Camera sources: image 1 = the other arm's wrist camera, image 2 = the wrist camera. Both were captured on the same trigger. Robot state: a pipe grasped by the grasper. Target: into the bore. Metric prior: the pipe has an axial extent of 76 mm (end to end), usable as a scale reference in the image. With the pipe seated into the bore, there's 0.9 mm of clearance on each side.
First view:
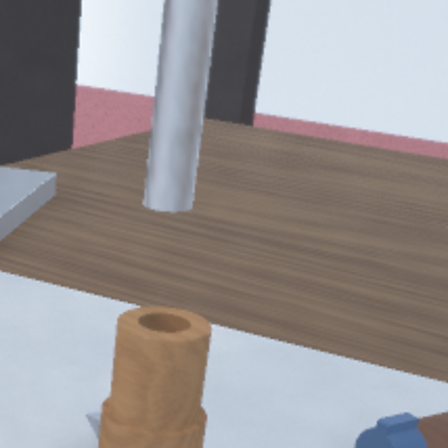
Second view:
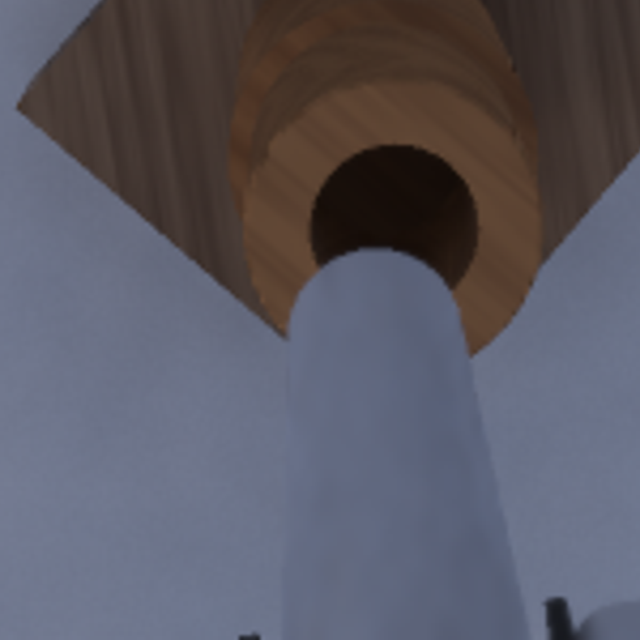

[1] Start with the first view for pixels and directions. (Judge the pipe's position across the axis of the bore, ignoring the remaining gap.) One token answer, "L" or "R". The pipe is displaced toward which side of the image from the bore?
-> L
